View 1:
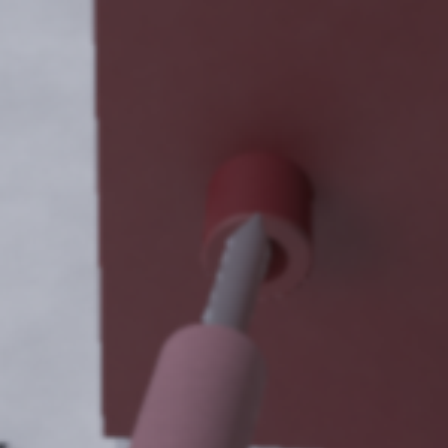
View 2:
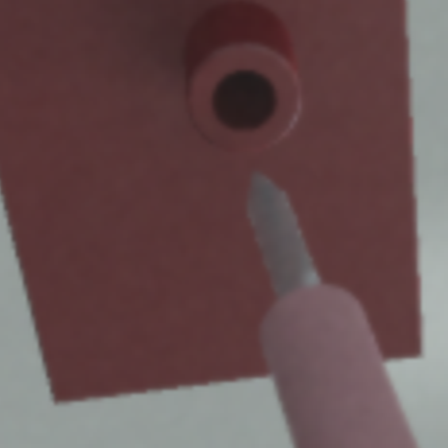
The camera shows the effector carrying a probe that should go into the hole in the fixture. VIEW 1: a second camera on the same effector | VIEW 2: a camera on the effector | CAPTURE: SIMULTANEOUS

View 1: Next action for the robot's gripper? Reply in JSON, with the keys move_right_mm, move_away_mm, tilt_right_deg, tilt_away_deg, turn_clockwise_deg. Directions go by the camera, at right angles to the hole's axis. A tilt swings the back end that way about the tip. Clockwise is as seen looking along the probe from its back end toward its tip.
{"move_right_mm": 0.1, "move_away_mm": 7.3, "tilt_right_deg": 7, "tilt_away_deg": 5, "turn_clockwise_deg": 0}
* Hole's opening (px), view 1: (257, 259)
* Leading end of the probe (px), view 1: (258, 215)
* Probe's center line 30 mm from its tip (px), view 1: (207, 389)
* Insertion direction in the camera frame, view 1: [0.12, -0.66, 0.74]
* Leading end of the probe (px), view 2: (255, 171)
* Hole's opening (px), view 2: (244, 100)
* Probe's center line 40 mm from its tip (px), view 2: (346, 424)
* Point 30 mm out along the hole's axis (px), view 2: (263, 252)
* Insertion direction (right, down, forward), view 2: [-0.06, -0.60, 0.80]
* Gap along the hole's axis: 1.9 mm
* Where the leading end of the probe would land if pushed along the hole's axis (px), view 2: (254, 163)
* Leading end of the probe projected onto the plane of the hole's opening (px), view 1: (258, 205)
